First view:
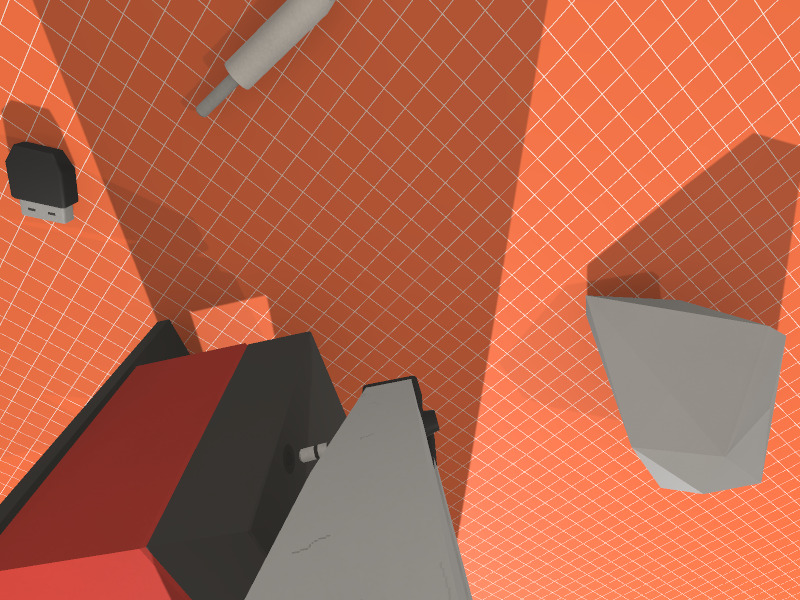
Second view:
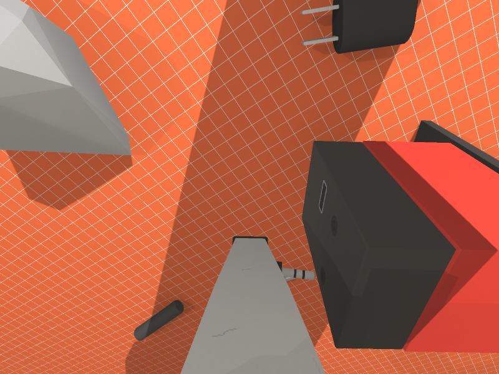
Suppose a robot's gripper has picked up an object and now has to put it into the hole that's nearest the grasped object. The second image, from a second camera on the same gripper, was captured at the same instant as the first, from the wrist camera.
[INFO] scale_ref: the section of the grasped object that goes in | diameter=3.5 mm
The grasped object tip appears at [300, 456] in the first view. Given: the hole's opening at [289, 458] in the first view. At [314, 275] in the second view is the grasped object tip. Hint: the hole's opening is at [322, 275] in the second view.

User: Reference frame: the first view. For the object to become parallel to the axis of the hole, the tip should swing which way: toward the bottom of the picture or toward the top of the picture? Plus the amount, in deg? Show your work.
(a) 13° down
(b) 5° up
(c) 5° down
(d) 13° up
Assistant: Tip at [300, 456]
30 mm back along its center line: [409, 427]
If it were straight, that would be at [410, 436]
The difference has a component of 9.6 px toward the top of the picture
At about 3.99 px/mm, that's 9.6 / 3.99 = 2.4 mm
Its back end leans asin(2.4 / 30) = 5° that way, so its tip points toward the bottom of the picture
Final answer: b

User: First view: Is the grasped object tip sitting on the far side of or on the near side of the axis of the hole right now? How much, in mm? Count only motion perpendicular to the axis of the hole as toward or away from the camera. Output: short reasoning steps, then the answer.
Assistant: The first view: tip at [300, 456], hole at [289, 458]
The second view: tip at [314, 275], hole at [322, 275]
Let g be the gap along the axis, d the offset away from the first view's camera, and s the offset downward in the first view
s ≈ -0.1 mm
In the first view it looks 3.0 mm out along the axis: 0.92 g + 0.4 d = 3.0
In the second view it looks 0.1 mm across the axis (down is positive): -1.0 d + 0.07 s = 0.1
Solving: g = 3.3 mm, d = -0.1 mm
Final answer: Near side, 0.1 mm

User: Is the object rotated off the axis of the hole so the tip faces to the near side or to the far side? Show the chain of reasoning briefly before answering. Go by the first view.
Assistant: If it were straight, the object would be seen about 68° from end-on
It's seen about 73° from end-on
Its back end leans 73 - 68 = 5° to the far side, so its tip points to the near side
Final answer: Near side
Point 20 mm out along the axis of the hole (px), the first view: [361, 446]
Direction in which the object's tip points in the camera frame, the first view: [-0.97, 0.26, 0.01]
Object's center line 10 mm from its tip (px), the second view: [290, 272]
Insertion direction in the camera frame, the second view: [1.00, 0.02, 0.01]
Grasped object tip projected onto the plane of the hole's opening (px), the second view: [322, 276]
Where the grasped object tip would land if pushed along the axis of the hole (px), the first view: [288, 458]
